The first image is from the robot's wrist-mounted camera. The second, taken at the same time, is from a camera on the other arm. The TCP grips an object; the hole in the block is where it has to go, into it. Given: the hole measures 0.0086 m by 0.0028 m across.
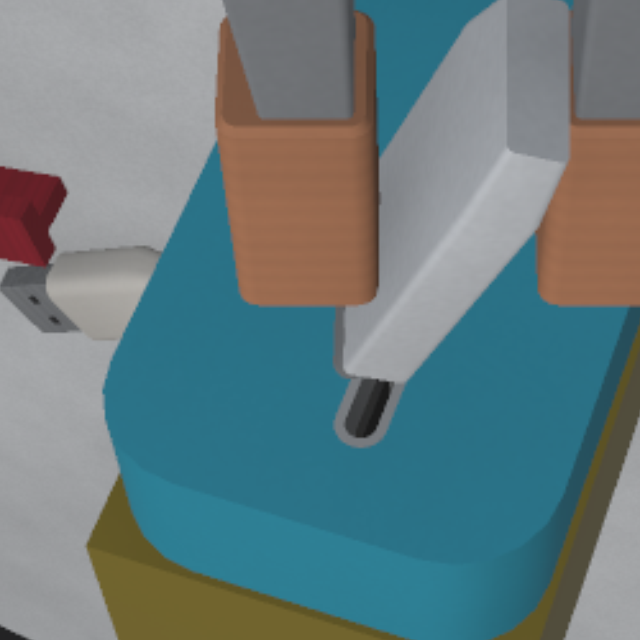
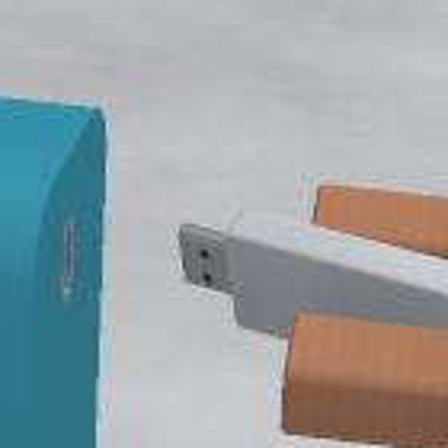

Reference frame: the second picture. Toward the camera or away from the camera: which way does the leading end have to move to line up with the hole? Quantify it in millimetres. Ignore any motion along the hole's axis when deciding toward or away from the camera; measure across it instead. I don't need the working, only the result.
away, 0.3 mm
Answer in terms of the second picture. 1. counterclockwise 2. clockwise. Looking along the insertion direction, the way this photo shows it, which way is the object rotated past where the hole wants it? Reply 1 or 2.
1
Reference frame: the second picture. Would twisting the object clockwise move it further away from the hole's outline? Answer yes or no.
No
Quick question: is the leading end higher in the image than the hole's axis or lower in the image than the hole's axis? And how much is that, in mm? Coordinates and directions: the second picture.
higher, 2.6 mm
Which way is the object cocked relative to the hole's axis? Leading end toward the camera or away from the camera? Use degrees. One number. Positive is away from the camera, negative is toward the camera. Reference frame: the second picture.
19
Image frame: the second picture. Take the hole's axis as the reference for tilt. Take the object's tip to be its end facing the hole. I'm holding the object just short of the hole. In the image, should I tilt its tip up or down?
Down
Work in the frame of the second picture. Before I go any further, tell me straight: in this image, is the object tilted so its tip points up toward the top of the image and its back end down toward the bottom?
Yes
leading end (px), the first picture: (348, 332)
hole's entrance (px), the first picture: (372, 396)
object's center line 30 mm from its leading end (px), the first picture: (486, 145)
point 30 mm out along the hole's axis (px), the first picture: (364, 181)
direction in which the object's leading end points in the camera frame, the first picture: [-0.33, 0.30, 0.89]
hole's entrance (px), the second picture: (67, 261)
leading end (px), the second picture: (185, 252)
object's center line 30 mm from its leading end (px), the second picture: (426, 318)
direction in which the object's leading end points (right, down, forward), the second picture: [-0.89, -0.26, 0.38]
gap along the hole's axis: 13.4 mm
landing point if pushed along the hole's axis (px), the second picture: (69, 238)
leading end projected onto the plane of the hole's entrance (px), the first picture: (353, 417)
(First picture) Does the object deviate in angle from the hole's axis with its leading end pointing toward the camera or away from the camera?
away
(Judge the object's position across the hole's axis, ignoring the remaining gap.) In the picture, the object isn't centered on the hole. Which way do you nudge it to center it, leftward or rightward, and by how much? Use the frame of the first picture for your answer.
Rightward, 1.7 mm
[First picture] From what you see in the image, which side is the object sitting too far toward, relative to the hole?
The left
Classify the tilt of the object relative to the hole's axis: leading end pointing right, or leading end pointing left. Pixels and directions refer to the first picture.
left
